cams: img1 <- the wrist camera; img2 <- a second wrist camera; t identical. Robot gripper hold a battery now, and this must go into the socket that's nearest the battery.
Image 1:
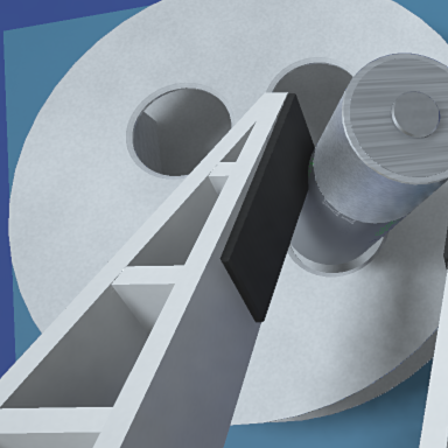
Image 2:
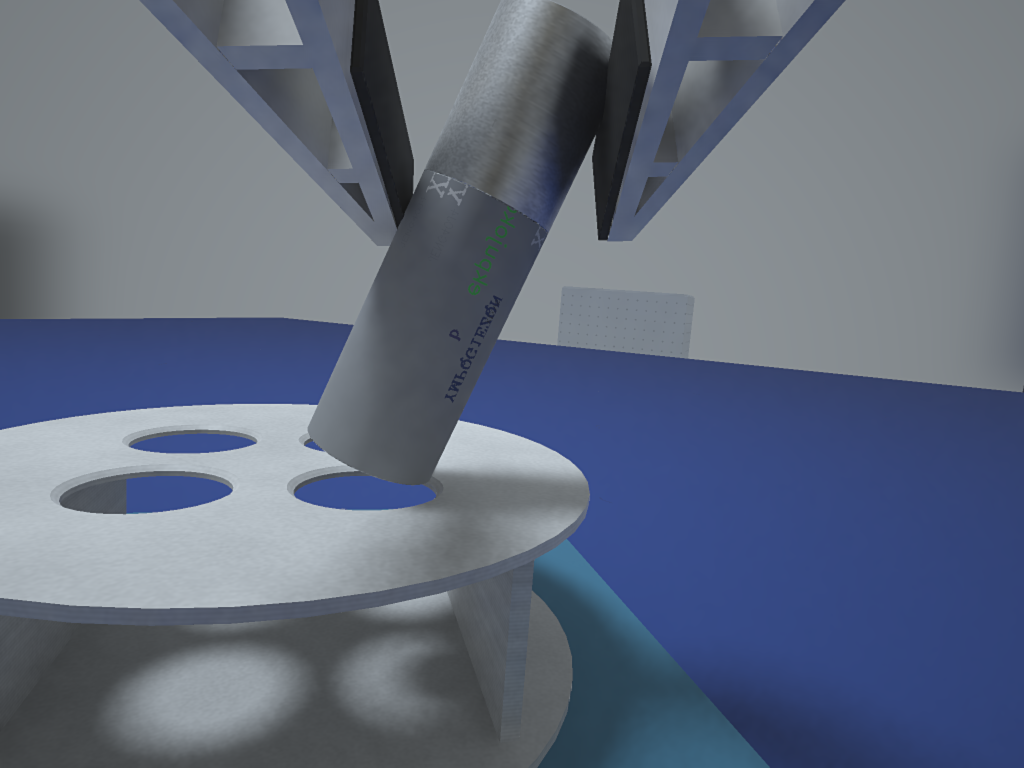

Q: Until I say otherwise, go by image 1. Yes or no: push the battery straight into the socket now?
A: No. Swing the battery's rear end 22° to the left, pivoting on its tip. Then slide it straight in.
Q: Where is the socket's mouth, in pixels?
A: x=336, y=224
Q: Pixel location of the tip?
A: x=332, y=219
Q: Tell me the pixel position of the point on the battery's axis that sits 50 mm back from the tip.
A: x=383, y=155
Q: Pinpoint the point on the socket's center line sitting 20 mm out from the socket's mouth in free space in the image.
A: x=315, y=202
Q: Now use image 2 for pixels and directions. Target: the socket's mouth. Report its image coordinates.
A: x=367, y=485
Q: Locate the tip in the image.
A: x=369, y=453
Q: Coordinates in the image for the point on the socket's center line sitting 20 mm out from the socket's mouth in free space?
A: x=372, y=362
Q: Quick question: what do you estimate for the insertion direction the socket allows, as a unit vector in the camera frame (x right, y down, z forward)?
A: [-0.07, 0.99, 0.13]
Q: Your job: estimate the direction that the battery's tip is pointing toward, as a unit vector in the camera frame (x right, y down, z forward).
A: [-0.44, 0.89, 0.11]
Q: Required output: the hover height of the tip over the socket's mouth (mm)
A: 5.2 mm
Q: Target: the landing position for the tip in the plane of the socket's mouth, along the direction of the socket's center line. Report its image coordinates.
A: x=368, y=485
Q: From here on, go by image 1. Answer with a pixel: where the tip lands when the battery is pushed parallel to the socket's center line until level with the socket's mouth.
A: x=337, y=224
